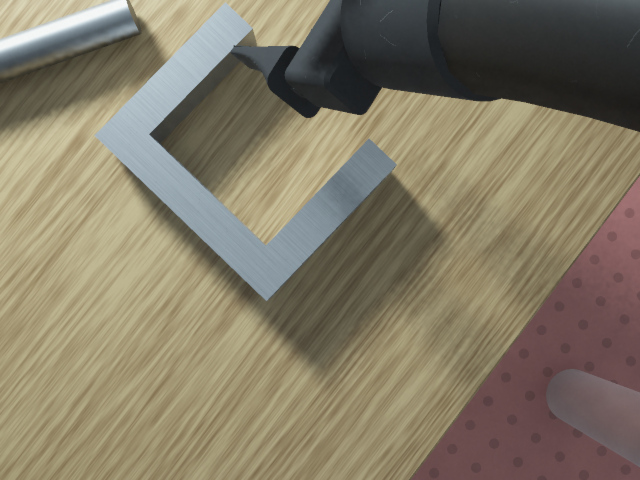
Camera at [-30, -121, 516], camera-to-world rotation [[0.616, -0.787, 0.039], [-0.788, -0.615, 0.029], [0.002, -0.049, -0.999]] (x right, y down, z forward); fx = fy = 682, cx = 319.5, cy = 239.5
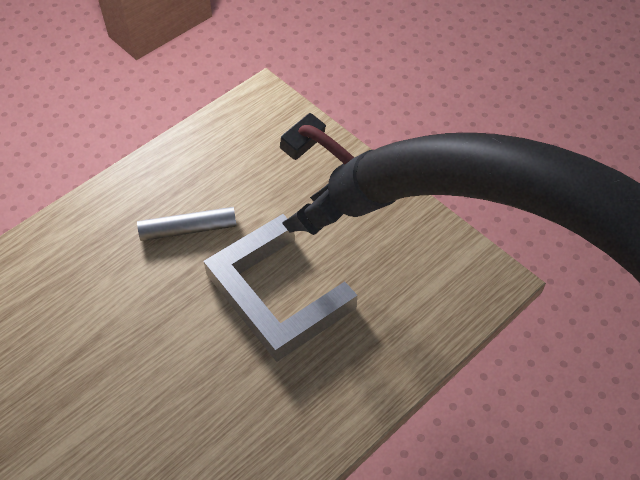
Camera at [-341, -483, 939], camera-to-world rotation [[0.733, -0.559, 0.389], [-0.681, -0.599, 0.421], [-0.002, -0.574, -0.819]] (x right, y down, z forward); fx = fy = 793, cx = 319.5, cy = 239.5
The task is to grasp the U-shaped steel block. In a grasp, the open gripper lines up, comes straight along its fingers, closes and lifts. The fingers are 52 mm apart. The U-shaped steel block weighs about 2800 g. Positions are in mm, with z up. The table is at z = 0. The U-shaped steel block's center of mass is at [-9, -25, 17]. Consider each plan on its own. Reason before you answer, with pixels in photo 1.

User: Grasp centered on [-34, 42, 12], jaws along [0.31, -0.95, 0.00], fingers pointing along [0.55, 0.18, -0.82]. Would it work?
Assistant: Open fingertips: [110, 130] and [175, 154]
Their height above the table: 12 mm
Way in: a finger hits the U-shaped steel block at [156, 183].
Answer: No

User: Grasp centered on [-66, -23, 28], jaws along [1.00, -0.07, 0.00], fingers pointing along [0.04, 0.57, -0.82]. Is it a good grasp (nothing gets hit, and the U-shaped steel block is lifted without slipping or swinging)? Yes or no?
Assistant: Open fingertips: [154, 255] and [203, 201]
Their height above the table: 28 mm
Way in: a finger hits the U-shaped steel block at [218, 213].
Answer: No
